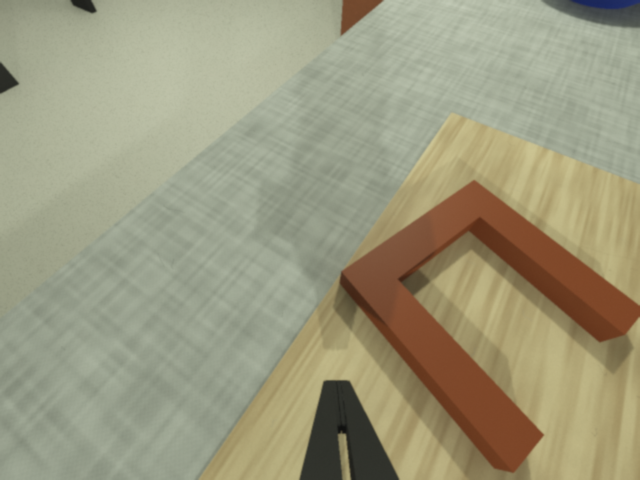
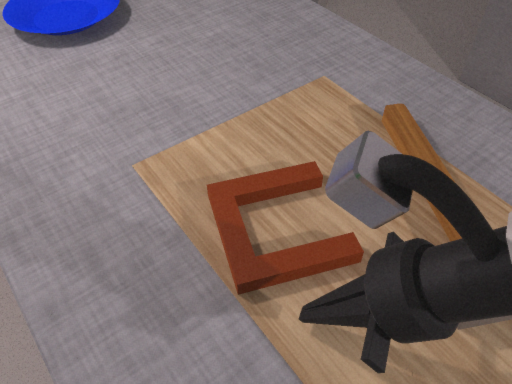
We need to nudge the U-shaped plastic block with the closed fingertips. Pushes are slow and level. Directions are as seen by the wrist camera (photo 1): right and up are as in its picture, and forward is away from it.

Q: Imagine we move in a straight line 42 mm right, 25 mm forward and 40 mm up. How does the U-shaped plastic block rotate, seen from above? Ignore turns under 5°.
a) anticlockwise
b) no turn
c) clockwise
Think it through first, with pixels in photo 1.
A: The push goes from (336, 383) to (411, 289).
In photo 1, it goes mostly up.
The center of mass is at (466, 281).
The push's line passes left of the center of mass.
Pushing up, left of the center of mass, turns it clockwise.
Answer: c
